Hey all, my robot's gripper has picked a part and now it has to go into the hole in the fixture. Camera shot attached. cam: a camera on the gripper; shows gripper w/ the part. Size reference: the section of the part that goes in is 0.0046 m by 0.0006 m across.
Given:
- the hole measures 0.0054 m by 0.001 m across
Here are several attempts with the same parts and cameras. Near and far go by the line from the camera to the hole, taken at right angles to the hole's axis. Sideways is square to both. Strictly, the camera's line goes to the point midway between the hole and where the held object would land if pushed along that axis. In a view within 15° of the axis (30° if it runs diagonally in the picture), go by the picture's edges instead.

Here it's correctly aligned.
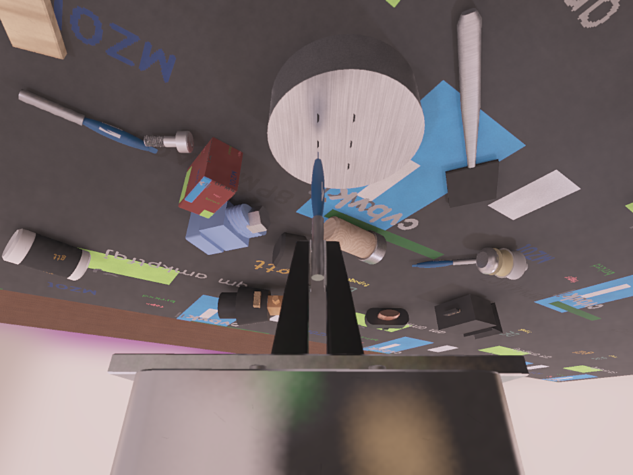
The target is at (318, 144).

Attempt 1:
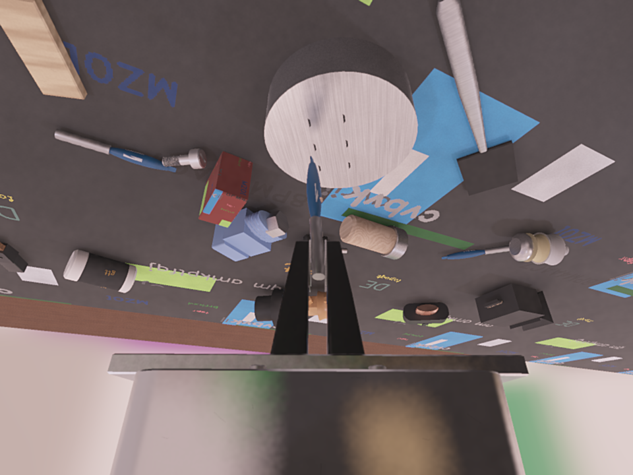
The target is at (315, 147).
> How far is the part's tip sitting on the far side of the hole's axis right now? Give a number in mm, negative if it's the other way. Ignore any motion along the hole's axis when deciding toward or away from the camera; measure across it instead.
-2
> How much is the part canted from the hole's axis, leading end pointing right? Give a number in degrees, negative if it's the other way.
-3
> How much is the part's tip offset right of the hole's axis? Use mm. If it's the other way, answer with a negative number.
-1
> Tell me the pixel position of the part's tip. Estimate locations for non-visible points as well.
(312, 158)
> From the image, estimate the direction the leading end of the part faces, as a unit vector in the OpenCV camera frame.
[-0.05, -0.83, 0.55]

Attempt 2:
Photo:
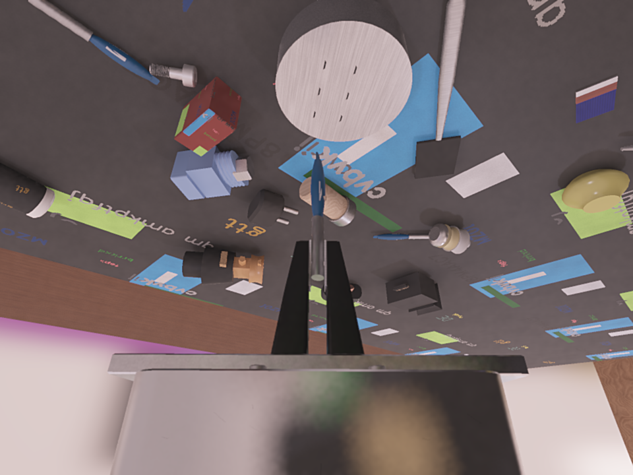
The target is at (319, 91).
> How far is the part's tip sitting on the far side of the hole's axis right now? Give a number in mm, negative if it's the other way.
-1
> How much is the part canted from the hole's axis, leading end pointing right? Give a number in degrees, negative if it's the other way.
0
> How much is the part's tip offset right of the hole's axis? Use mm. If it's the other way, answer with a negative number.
-1
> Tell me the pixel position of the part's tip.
(318, 153)
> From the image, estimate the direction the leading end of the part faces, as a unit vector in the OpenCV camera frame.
[0.01, -0.86, 0.50]

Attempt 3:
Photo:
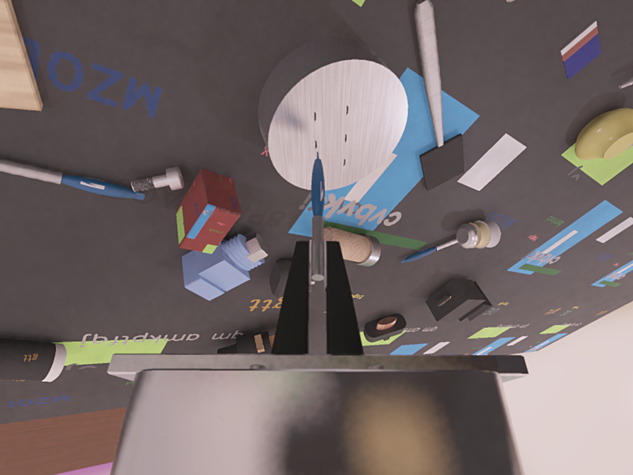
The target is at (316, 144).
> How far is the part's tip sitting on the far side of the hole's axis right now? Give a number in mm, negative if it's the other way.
-4
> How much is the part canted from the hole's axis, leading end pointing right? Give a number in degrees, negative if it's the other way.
+20
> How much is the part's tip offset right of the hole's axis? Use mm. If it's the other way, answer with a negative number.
-1
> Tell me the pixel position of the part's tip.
(318, 153)
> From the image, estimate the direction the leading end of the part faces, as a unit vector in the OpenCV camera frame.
[0.01, -0.86, 0.50]

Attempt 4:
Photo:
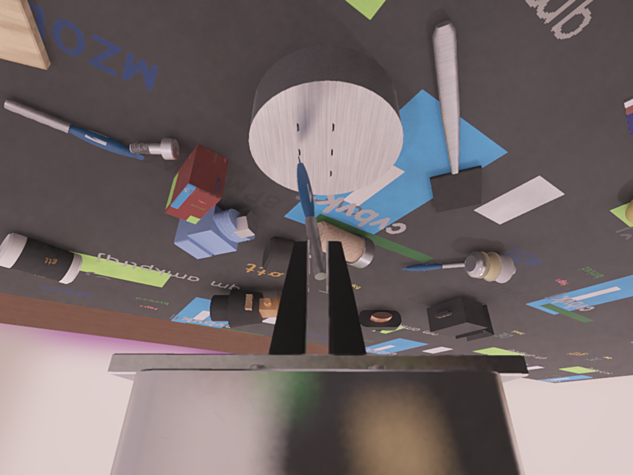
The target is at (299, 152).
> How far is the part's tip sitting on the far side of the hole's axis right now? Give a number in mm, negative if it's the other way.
-1
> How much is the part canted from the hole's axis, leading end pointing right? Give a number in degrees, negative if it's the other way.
-9
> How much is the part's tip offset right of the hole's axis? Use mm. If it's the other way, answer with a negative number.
0
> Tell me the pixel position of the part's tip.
(299, 158)
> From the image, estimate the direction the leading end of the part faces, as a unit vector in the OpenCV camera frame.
[-0.16, -0.83, 0.54]

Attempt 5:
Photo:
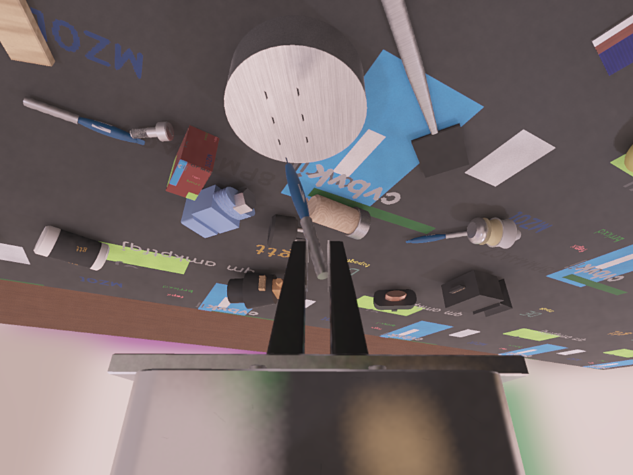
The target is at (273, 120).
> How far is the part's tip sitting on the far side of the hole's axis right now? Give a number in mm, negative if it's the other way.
-5
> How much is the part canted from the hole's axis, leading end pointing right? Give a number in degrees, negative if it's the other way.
-15
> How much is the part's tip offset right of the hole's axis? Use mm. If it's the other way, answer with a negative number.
+8
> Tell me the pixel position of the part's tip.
(286, 159)
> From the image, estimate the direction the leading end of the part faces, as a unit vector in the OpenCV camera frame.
[-0.27, -0.81, 0.52]

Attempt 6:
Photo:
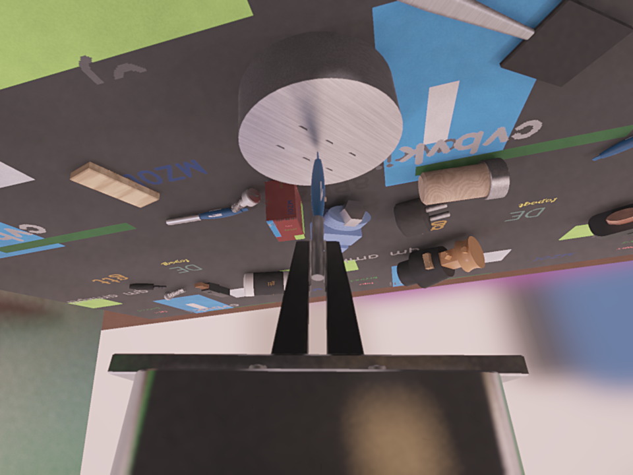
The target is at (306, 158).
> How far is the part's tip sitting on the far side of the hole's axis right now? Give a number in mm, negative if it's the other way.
-4
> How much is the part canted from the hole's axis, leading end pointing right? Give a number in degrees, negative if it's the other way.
+5
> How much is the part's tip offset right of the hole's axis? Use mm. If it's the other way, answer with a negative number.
+6
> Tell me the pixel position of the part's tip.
(318, 153)
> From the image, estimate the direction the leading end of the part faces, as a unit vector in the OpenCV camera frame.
[0.01, -0.86, 0.50]

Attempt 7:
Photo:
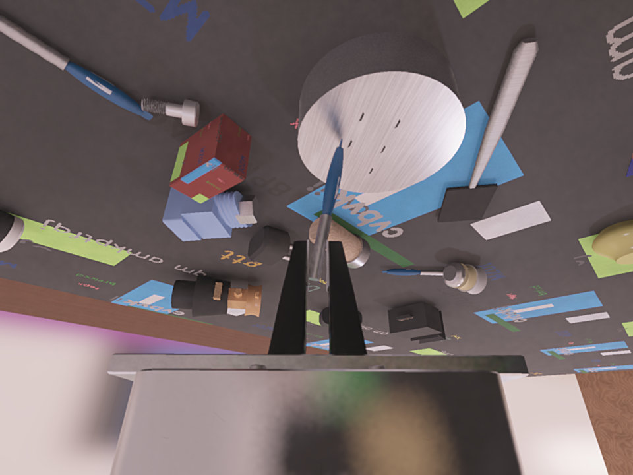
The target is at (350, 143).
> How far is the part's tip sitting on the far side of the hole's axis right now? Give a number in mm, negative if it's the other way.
-3
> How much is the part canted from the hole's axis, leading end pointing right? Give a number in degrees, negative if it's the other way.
+12
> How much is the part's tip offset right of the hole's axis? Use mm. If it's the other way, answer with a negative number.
-4
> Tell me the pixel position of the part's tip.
(341, 140)
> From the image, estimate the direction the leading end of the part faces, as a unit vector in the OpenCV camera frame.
[0.19, -0.94, 0.29]
